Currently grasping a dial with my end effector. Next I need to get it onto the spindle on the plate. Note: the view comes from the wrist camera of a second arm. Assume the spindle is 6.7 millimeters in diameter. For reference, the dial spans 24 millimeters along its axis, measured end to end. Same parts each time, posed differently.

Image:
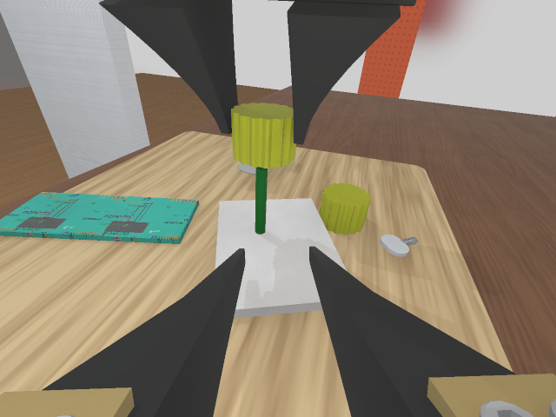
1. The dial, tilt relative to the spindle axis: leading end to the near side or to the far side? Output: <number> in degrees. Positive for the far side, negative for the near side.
0.0
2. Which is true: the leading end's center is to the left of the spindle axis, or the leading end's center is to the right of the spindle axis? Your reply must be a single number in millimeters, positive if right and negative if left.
1.2
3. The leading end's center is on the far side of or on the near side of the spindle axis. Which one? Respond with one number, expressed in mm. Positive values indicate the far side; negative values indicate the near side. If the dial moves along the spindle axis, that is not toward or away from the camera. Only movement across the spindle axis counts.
-0.4
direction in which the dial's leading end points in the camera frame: [-0.06, 0.84, 0.55]

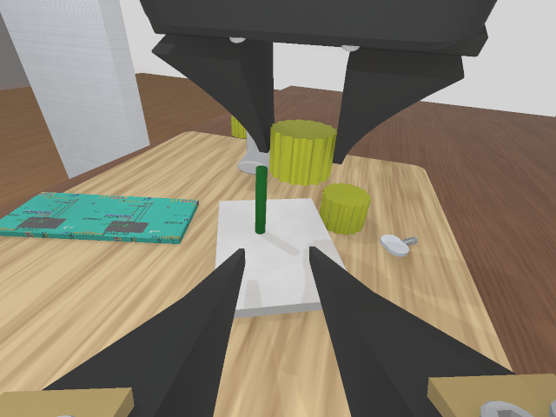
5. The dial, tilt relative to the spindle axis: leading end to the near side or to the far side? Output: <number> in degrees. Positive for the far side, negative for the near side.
0.0
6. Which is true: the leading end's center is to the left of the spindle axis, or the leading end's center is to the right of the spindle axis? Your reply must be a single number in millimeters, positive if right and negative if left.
21.2
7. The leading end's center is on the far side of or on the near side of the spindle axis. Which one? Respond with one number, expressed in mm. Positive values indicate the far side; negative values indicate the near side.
-2.3
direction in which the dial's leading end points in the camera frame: [-0.06, 0.84, 0.55]

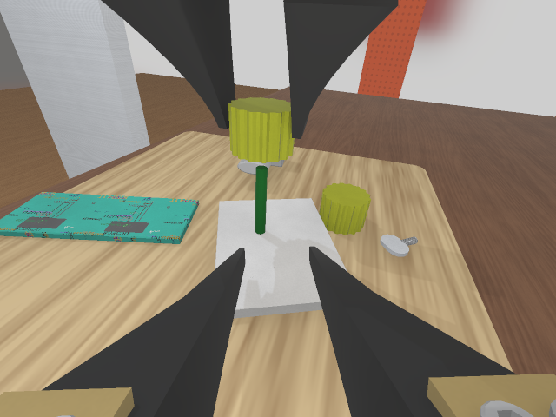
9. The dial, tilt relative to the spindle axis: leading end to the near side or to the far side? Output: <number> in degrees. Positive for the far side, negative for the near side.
0.0
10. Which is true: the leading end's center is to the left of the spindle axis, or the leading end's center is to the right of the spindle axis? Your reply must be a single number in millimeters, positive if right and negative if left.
0.0
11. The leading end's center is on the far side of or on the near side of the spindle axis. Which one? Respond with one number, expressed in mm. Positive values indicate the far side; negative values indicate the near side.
0.0
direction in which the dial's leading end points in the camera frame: [-0.06, 0.84, 0.55]

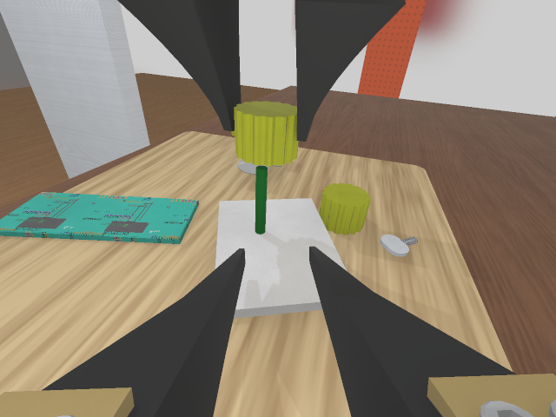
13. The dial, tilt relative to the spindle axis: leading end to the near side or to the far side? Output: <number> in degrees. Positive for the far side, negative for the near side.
0.0
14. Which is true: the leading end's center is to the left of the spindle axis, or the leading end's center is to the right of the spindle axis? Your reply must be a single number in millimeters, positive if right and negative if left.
2.5
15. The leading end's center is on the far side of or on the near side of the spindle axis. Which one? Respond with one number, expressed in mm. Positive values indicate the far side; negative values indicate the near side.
0.5
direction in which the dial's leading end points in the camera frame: [-0.06, 0.84, 0.55]

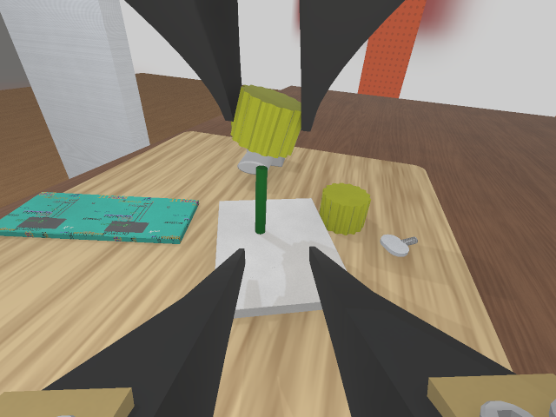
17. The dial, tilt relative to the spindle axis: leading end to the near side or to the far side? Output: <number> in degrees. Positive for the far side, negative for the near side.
1.7
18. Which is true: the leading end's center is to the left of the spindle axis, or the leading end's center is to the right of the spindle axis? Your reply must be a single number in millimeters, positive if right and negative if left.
-0.1
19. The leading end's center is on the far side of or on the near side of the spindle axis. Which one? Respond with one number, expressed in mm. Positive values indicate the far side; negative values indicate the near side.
0.1
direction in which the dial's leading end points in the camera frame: [-0.30, 0.79, 0.54]
